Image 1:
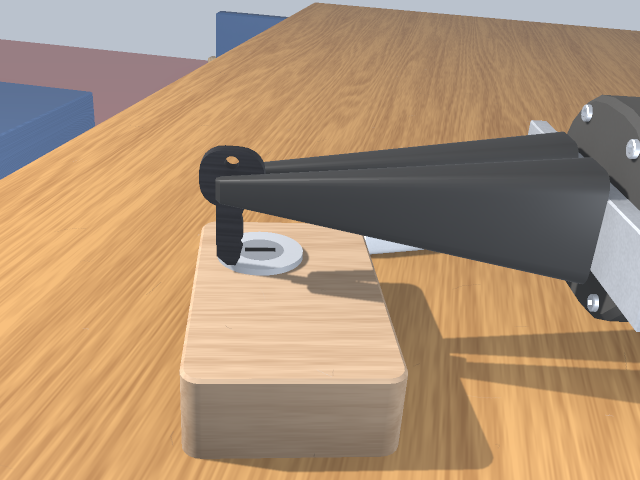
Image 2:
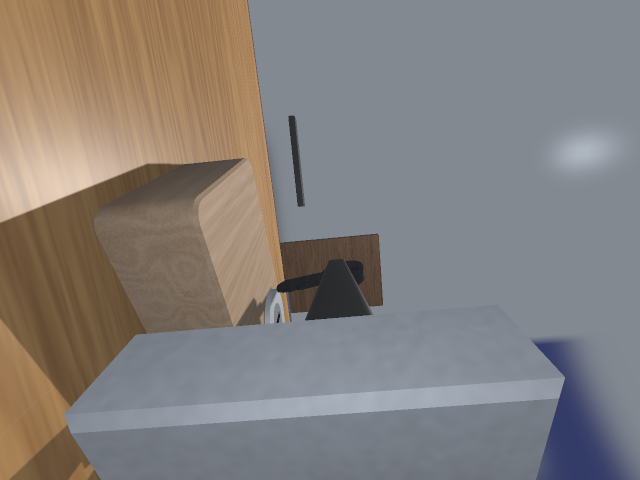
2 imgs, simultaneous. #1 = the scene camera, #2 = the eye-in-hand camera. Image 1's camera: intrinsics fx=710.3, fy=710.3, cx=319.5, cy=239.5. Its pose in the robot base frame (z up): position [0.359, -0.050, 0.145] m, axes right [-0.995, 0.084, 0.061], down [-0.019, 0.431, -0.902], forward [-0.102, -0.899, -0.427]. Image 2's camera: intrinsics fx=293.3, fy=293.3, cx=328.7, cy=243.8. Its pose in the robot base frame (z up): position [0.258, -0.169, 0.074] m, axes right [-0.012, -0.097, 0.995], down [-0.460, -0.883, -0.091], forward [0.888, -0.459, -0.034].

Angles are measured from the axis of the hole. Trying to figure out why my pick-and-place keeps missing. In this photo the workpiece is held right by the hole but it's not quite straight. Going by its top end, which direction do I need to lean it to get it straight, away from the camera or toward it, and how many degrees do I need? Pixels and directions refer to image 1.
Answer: Away from the camera, 9°
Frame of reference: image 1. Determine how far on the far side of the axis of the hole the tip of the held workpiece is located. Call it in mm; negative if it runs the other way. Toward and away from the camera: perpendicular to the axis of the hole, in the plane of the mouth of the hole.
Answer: -10
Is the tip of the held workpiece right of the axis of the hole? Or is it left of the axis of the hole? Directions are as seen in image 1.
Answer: Left
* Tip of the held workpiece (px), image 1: (231, 262)
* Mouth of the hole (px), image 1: (260, 249)
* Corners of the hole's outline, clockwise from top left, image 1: (245, 247), (275, 247), (275, 251), (245, 251)
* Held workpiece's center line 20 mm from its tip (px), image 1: (232, 206)
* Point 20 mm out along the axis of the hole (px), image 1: (262, 191)
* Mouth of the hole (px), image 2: (278, 320)
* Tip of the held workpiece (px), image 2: (277, 288)
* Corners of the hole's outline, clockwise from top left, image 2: (278, 310), (280, 315), (276, 331), (275, 325)
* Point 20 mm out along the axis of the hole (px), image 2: (324, 316)
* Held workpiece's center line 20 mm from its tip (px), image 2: (321, 279)
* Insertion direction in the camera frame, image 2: [-1.00, 0.09, 0.03]
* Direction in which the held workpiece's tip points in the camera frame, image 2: [-0.97, 0.22, 0.11]
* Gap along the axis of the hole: 0 mm
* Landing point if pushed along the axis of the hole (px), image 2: (276, 288)
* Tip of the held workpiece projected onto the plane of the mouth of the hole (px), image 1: (231, 263)
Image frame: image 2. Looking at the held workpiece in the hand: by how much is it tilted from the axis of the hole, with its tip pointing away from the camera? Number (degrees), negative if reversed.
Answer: +6
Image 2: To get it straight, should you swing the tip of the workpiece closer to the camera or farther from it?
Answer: closer
